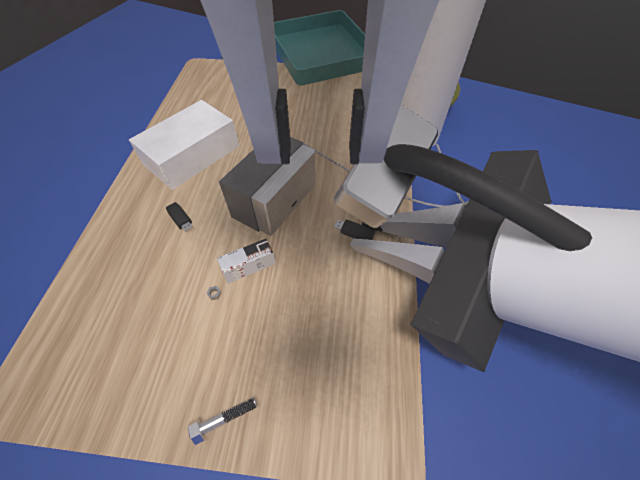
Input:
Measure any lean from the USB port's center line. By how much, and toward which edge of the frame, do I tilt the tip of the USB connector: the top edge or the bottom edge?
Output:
6° toward the top edge
